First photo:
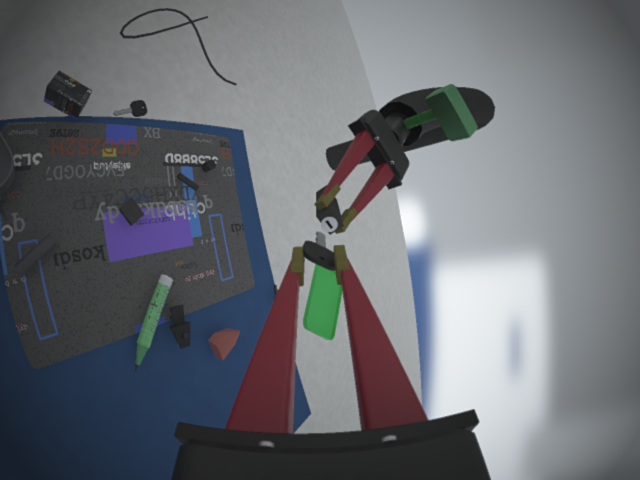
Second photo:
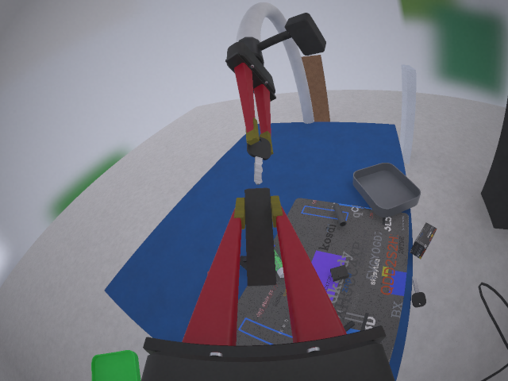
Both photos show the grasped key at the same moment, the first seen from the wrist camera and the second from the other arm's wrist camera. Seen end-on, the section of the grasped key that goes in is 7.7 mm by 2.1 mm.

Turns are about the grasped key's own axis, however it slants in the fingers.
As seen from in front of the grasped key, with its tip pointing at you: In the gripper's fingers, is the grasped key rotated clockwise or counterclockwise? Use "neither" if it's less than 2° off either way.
Counterclockwise
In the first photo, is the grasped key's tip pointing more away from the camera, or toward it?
Away
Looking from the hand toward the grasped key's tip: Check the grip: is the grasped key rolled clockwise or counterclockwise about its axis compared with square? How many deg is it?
Clockwise, 30°
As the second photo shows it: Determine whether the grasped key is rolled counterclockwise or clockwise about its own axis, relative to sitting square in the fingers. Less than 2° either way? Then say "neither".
Counterclockwise
